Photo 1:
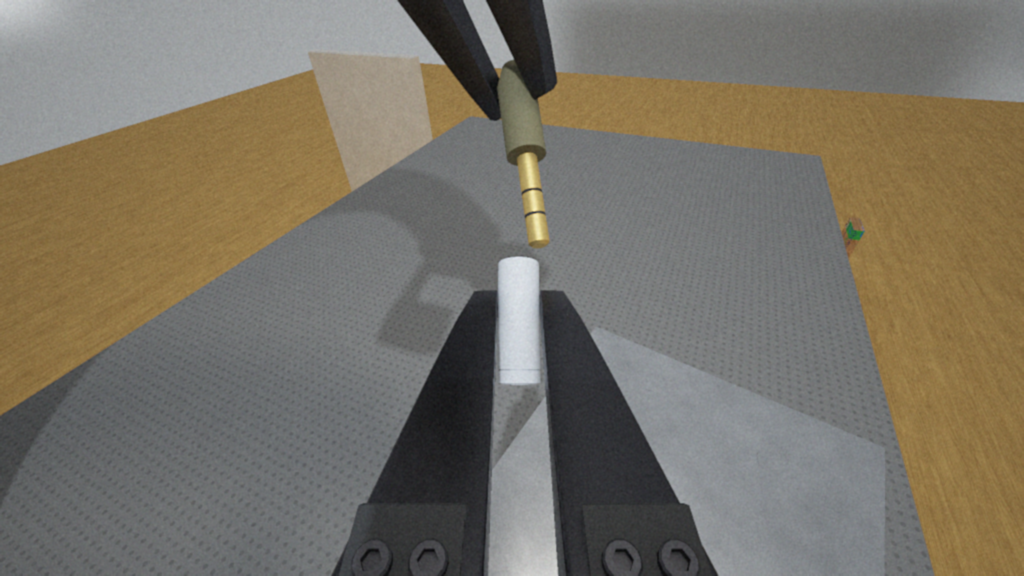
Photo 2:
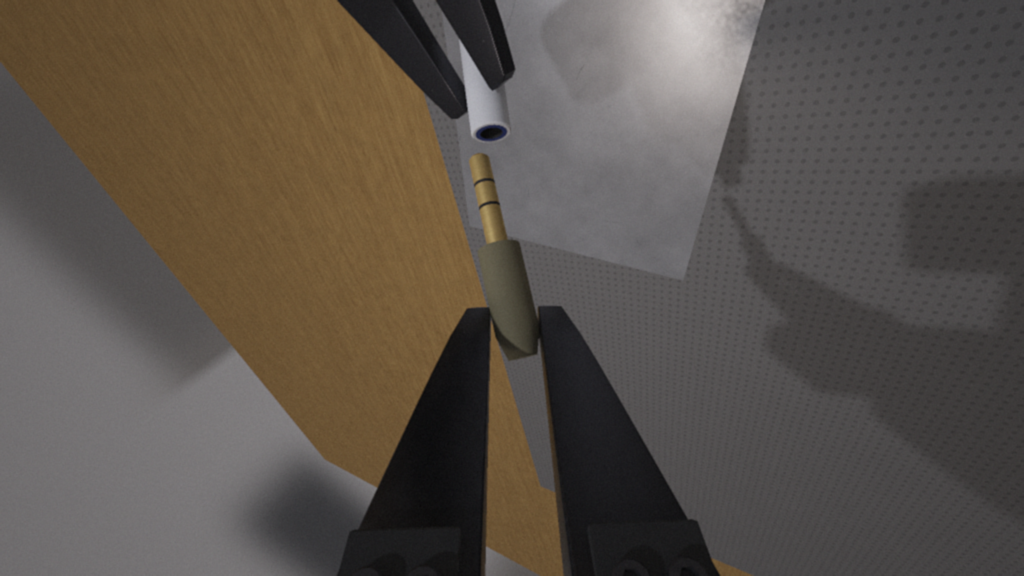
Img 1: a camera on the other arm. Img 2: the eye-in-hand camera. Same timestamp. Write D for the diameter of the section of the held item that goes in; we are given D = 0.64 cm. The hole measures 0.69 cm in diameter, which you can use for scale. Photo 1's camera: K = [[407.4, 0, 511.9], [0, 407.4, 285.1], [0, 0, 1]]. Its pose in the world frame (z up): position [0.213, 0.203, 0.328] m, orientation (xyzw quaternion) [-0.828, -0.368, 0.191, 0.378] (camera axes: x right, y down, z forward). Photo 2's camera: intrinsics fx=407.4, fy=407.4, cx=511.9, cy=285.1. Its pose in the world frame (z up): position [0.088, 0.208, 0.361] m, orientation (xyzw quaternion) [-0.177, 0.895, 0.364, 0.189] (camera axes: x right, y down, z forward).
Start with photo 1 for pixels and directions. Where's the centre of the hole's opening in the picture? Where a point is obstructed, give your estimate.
(518, 262)

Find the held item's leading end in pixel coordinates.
(539, 246)

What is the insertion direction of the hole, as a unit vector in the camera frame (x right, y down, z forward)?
[0.00, 0.97, -0.23]

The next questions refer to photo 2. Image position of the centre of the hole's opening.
(491, 133)

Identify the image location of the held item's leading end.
(478, 157)

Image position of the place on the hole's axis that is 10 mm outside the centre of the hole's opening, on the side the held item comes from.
(495, 164)

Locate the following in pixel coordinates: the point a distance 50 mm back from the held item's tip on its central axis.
(513, 314)

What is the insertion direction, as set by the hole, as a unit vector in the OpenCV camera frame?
[-0.13, -0.98, 0.13]

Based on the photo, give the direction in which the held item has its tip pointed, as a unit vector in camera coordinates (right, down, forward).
[-0.21, -0.95, 0.22]

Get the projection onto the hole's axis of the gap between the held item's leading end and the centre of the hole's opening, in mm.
5 mm

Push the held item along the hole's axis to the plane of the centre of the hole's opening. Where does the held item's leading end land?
(476, 141)

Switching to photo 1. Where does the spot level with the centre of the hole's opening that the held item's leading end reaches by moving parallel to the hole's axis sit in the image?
(539, 262)

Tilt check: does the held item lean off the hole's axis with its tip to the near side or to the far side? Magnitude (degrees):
Far side, 1 degree

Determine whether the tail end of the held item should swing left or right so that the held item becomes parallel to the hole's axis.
Right

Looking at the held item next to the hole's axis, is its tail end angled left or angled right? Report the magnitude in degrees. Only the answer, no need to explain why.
Left, 7 degrees

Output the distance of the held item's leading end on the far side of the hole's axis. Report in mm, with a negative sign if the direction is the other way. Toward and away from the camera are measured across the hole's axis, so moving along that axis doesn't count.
0

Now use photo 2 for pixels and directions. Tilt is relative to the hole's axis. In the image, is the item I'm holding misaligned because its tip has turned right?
No
